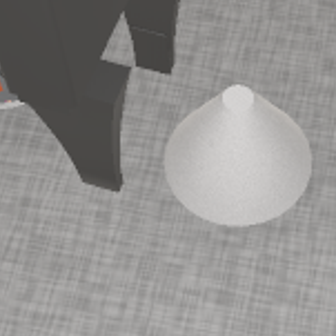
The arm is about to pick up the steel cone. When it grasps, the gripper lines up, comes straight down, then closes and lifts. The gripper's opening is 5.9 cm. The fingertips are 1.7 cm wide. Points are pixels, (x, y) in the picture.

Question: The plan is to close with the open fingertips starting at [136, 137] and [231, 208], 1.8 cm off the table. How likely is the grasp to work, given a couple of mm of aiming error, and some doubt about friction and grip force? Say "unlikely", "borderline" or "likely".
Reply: unlikely
